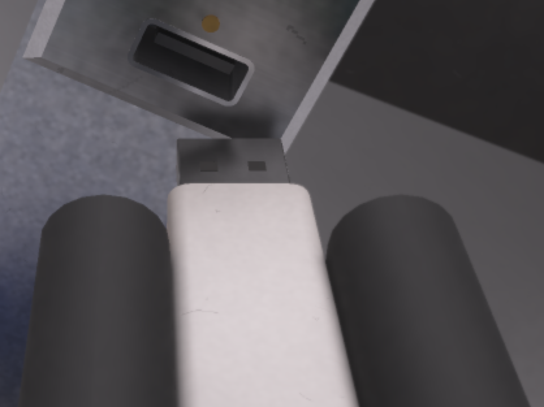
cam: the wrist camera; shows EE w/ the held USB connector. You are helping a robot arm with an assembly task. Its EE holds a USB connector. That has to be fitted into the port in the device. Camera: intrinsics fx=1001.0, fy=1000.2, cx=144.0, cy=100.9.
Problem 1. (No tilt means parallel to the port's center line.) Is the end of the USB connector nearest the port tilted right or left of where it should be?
left
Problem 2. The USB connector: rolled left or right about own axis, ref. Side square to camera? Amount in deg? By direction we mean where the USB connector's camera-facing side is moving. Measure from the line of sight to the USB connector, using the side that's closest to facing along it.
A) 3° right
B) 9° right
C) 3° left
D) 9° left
B
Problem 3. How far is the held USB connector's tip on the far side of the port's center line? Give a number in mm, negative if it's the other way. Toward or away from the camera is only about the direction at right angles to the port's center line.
9.8
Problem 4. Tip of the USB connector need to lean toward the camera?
No
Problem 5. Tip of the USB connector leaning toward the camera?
Yes
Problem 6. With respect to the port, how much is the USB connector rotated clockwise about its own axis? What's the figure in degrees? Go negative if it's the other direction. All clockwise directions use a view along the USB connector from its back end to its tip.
-23
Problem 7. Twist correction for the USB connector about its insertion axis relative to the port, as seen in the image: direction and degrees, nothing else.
clockwise 23°
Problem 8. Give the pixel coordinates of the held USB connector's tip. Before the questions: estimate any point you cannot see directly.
(228, 153)
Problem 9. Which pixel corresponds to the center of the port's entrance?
(190, 63)
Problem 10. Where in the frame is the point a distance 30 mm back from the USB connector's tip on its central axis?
(252, 344)
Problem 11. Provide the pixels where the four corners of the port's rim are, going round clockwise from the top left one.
(149, 21), (250, 66), (231, 102), (131, 60)
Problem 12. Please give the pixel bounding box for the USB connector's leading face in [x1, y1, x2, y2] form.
[175, 137, 281, 169]
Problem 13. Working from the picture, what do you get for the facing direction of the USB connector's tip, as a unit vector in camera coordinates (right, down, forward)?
[0.00, -0.53, 0.85]
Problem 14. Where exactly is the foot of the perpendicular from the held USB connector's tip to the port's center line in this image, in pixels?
(189, 74)
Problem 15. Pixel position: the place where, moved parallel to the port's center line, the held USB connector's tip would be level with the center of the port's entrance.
(228, 140)
